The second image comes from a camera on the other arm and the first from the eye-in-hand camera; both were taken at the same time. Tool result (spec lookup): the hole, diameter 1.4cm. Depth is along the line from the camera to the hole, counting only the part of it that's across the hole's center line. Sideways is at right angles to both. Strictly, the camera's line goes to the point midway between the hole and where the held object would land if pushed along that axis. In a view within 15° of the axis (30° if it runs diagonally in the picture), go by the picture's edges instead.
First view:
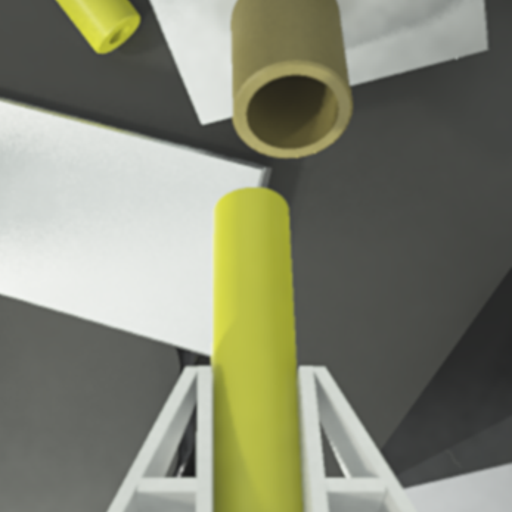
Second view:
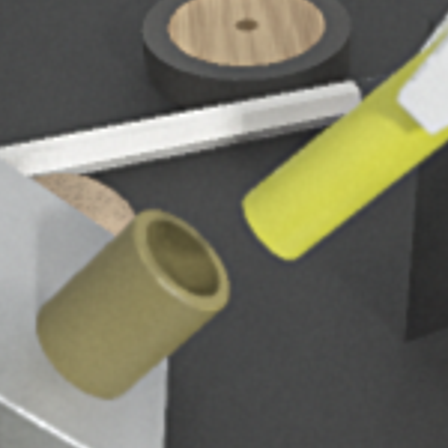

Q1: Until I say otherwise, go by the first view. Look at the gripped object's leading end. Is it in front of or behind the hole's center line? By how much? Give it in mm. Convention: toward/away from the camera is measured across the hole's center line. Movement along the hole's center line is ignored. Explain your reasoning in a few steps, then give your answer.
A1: The first view: tip at [250, 213], hole at [292, 113]
The second view: tip at [272, 225], hole at [183, 258]
Let g be the gap along the axis, d the offset away from the first view's camera, and s the offset to the right in the first view
s ≈ -6.9 mm
In the first view it looks 13.1 mm out along the axis: 0.63 g + 0.77 d + 0.03 s = 13.1
In the second view it looks 4.9 mm across the axis (down is positive): 0.97 d - 0.23 s = 4.9
Solving: g = 16.9 mm, d = 3.4 mm
Answer: 3.4 mm behind

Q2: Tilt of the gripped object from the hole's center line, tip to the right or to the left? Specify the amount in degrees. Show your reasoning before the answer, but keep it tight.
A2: Tip at [250, 213]
30 mm back along its center line: [254, 393]
If it were straight, that would be at [257, 386]
The difference has a component of 2.9 px to the left
At about 7.98 px/mm, that's 2.9 / 7.98 = 0.4 mm
Its tail end leans asin(0.4 / 30) = 1° that way, so its tip points to the right
Answer: 1° right

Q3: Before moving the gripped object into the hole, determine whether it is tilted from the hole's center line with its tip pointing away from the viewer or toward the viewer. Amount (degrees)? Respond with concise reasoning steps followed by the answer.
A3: If it were straight, the gripped object would be seen about 45° from end-on
It's seen about 48° from end-on
Its tail end leans 48 - 45 = 3° away from the viewer, so its tip points toward the viewer
Answer: 3° toward

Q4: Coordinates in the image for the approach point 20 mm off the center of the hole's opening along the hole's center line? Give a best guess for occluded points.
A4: [299, 208]

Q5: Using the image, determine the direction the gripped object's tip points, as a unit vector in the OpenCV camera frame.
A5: [0.01, -0.86, 0.52]

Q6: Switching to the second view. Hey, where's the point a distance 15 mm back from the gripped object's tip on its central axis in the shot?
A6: [352, 162]

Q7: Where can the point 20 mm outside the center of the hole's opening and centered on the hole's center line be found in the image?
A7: [277, 172]

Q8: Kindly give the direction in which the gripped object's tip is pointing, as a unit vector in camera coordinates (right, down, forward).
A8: [-0.72, 0.57, 0.40]

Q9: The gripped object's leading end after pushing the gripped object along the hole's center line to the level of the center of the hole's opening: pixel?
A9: [192, 297]

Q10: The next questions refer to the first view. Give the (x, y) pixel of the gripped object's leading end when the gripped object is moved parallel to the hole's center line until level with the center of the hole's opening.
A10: [247, 135]
